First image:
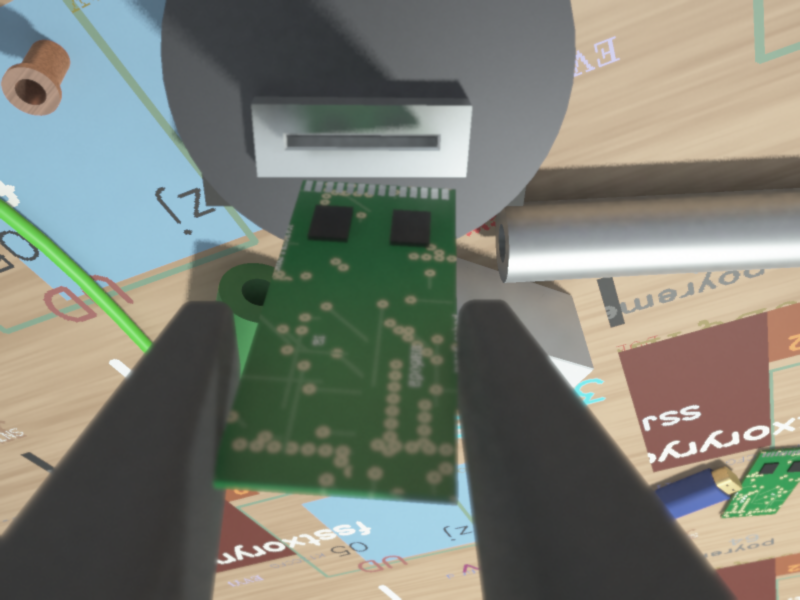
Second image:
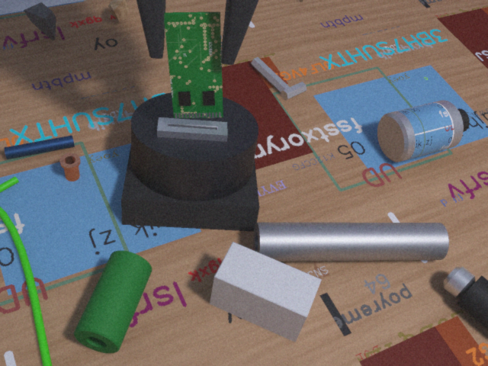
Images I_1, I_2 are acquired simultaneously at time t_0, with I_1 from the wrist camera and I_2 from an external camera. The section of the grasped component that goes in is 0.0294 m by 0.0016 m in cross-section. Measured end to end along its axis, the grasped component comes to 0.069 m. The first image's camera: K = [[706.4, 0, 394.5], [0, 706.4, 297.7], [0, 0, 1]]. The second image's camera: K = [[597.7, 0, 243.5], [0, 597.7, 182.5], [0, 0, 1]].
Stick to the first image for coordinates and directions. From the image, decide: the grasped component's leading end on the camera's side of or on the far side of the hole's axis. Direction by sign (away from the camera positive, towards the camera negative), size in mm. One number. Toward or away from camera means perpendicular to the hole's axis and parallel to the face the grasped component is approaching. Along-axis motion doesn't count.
+5
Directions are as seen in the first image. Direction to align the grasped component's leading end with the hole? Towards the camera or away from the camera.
Towards
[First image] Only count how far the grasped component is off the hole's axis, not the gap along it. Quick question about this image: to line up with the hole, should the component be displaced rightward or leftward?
It should be displaced leftward.
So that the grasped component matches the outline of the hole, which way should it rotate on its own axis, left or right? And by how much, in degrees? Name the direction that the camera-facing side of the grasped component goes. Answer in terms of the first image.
Left, 0.3°
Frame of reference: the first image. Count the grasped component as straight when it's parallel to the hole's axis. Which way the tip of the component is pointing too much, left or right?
It points too much to the right.
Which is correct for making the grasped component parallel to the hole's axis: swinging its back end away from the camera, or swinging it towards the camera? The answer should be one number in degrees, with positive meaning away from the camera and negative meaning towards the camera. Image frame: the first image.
-6.0
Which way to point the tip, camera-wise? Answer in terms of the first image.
Away from the camera.
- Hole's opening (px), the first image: (362, 142)
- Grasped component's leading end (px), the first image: (379, 187)
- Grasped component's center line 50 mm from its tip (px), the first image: (350, 376)
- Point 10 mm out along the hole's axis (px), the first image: (363, 161)
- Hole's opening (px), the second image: (192, 126)
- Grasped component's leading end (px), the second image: (198, 117)
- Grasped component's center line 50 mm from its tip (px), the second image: (193, 44)
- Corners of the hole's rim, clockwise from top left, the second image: (168, 123), (217, 126), (217, 129), (168, 125)
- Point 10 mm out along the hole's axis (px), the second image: (193, 112)
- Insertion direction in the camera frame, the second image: [-0.11, 0.78, 0.61]
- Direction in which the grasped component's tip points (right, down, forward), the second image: [0.00, 0.71, 0.71]
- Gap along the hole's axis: 10 mm
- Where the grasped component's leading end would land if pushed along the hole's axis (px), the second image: (197, 131)
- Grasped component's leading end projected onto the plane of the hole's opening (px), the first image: (377, 166)
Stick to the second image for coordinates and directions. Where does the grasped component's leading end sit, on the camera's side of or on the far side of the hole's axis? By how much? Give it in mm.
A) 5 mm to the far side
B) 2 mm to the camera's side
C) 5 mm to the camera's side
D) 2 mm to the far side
C
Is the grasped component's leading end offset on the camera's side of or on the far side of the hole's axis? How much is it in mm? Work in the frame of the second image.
Camera's side, 5 mm
